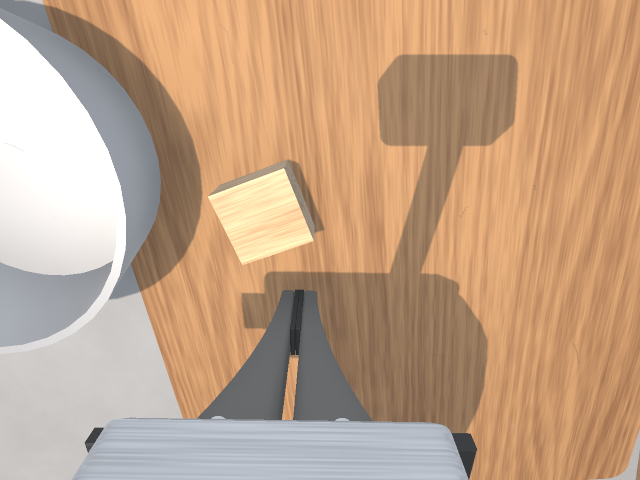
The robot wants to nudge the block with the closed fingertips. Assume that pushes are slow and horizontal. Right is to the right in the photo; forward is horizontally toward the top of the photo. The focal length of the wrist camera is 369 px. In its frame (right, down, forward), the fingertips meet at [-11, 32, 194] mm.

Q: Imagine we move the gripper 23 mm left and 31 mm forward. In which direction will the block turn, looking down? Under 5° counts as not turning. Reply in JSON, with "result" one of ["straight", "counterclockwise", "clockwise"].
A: {"result": "clockwise"}

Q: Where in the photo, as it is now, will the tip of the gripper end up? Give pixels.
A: [251, 246]
